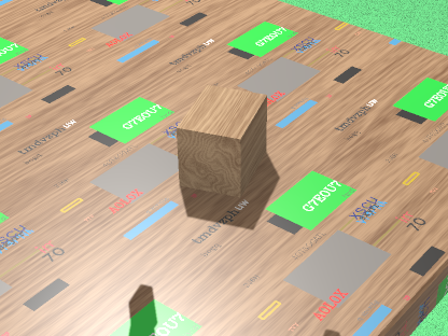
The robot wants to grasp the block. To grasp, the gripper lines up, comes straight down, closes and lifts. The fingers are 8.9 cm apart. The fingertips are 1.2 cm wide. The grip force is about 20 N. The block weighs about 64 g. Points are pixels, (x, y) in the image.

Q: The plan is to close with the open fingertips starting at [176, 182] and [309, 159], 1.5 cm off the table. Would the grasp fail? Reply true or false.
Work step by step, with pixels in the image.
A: Way in: clear.
The fingers overlap it by 3.0 cm from their tips.
They only catch its edge, so the first finger pushes it aside.
Answer: true
